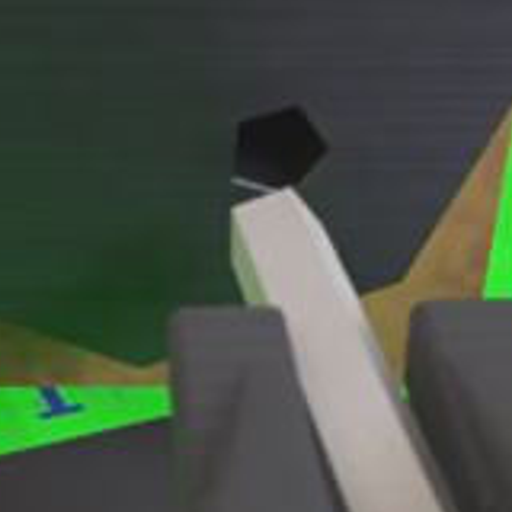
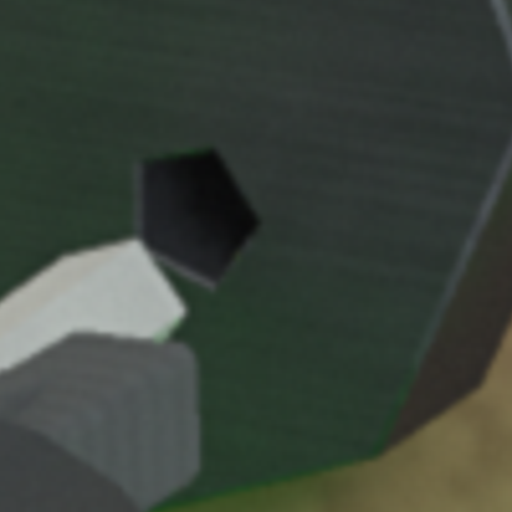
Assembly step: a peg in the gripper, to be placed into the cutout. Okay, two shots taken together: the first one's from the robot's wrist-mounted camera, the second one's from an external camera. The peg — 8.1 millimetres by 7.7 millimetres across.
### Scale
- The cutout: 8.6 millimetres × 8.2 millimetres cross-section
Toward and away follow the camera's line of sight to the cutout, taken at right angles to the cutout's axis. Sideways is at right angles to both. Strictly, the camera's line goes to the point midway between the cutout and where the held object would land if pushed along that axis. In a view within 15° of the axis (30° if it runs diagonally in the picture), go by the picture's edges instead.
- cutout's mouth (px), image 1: (277, 152)
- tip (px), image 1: (272, 231)
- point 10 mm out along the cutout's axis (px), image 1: (292, 207)
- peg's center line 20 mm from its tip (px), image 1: (329, 366)
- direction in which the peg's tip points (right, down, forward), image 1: [-0.09, -0.53, 0.84]
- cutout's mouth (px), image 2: (192, 214)
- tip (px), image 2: (118, 303)
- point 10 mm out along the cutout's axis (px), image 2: (113, 259)
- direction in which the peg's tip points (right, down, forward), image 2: [0.37, -0.29, 0.88]
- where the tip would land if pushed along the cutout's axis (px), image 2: (176, 269)
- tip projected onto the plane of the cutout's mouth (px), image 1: (262, 189)
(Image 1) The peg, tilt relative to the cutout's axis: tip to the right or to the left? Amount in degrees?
left, 5°
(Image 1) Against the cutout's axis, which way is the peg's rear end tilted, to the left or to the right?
right
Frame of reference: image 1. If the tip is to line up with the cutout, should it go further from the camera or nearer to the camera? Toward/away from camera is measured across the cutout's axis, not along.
nearer
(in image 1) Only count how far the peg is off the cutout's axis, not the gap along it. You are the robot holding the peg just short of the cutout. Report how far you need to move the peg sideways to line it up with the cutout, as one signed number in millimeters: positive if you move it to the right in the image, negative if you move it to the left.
+2.1 mm
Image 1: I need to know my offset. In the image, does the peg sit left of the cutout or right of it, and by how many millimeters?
Left of it, 2.1 mm
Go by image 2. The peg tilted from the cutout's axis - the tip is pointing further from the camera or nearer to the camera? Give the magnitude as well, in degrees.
further, 4°
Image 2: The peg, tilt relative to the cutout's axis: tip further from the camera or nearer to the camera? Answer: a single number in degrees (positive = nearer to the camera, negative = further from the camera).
-4
